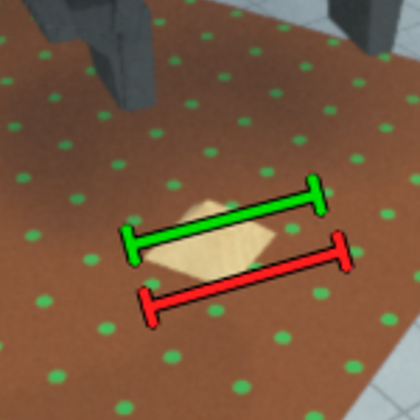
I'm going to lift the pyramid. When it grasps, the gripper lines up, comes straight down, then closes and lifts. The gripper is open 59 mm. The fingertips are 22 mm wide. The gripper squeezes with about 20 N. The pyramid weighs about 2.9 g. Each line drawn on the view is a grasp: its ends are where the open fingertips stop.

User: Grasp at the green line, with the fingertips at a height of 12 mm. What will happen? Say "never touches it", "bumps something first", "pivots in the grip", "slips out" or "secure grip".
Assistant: slips out
